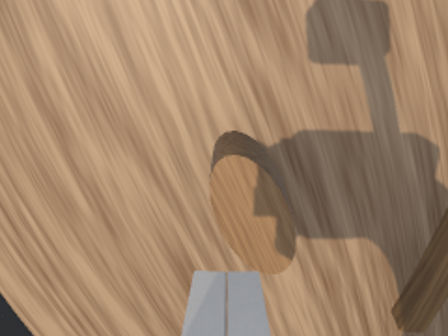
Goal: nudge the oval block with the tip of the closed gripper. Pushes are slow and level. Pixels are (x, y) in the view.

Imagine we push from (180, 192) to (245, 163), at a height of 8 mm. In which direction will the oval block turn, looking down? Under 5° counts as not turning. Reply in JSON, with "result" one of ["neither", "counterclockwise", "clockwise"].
{"result": "clockwise"}
